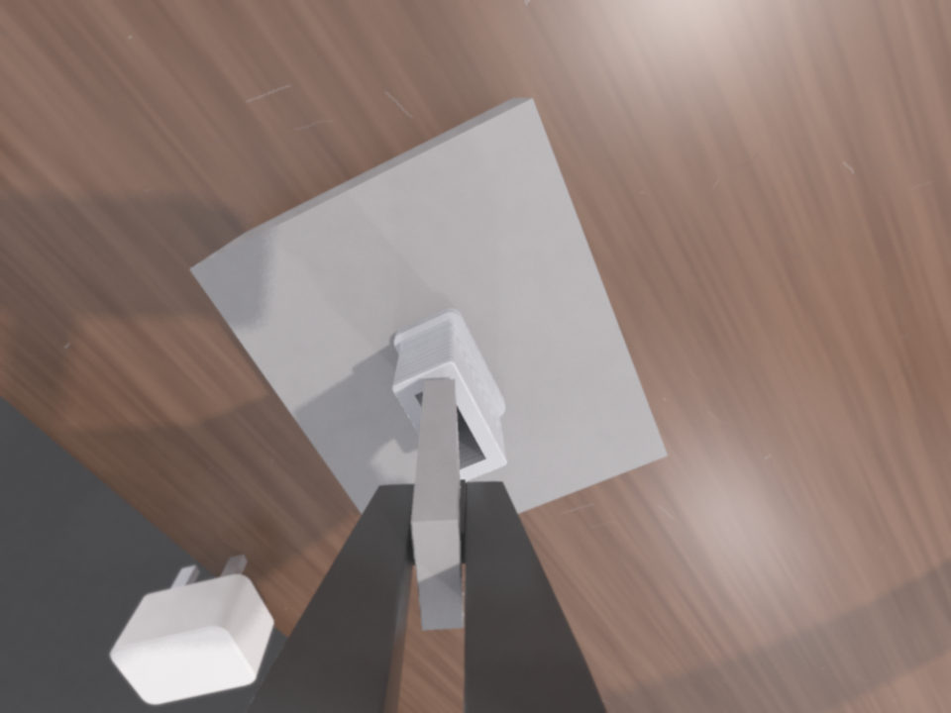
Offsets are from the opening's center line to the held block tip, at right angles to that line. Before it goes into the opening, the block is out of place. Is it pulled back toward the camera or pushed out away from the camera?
Pulled back
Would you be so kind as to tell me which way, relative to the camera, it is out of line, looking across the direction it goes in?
Toward the camera
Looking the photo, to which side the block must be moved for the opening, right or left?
Right
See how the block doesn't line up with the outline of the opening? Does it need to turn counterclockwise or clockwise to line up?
counterclockwise
